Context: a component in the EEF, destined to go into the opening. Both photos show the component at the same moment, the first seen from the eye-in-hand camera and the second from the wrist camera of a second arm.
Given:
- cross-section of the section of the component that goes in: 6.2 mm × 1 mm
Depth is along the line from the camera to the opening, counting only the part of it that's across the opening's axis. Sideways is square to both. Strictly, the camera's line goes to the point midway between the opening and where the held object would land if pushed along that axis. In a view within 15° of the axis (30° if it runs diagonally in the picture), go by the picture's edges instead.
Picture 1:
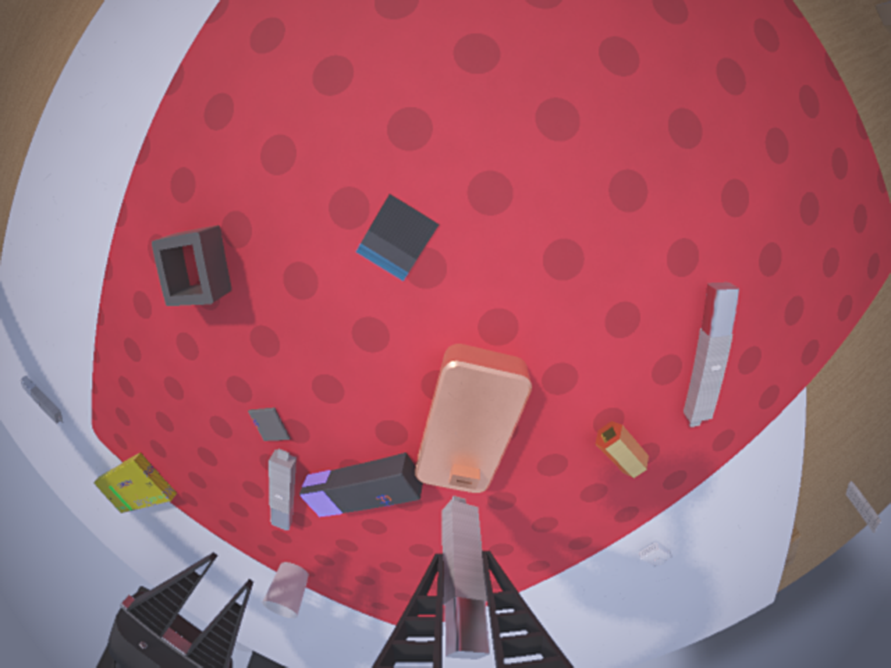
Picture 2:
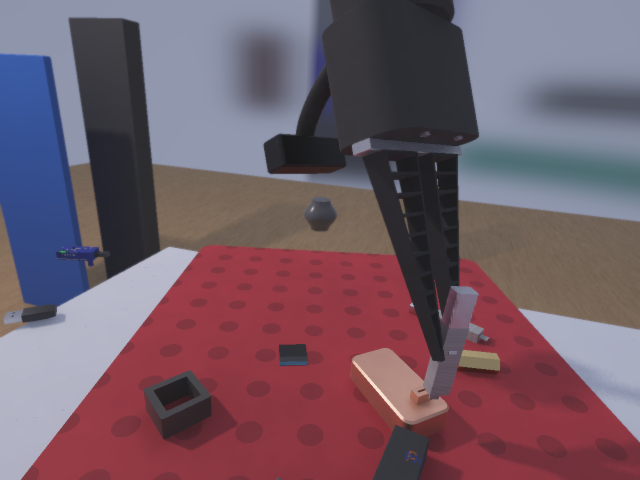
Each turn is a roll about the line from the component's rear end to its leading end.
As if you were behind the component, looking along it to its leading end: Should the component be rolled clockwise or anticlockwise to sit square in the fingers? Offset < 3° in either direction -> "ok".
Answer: Anticlockwise
